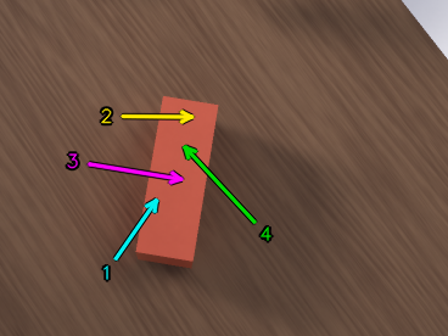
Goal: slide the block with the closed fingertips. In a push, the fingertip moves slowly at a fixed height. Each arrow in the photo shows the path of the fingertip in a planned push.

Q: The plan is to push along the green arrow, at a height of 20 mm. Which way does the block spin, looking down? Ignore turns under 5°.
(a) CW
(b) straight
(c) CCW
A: c
